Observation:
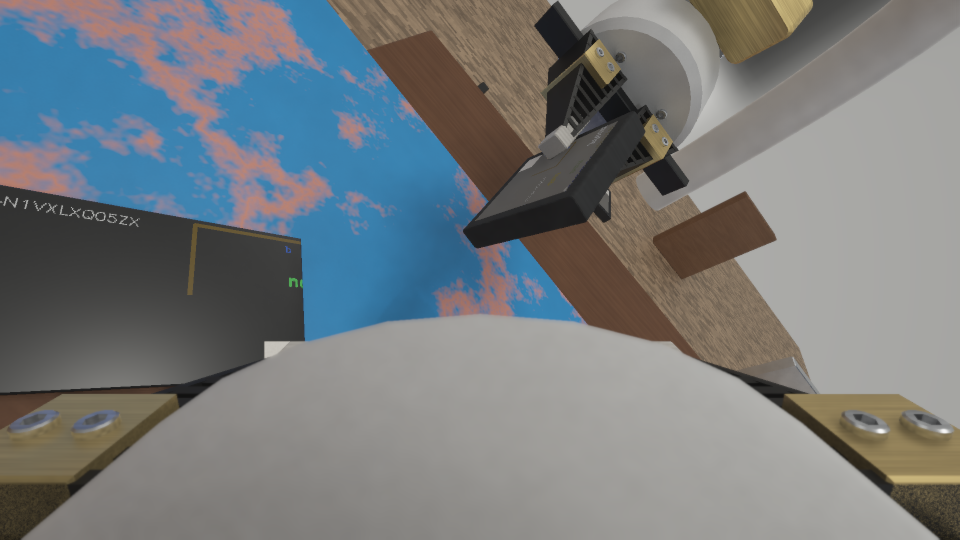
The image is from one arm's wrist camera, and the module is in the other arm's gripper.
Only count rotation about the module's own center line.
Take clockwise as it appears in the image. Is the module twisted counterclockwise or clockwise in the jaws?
clockwise

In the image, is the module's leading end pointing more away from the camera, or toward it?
toward

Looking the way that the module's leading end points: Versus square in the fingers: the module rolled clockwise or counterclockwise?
counterclockwise

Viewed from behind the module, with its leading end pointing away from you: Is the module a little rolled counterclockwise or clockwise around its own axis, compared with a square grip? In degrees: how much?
8.7° counterclockwise

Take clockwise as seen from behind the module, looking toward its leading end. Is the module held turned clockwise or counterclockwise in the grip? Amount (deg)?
8.7° counterclockwise
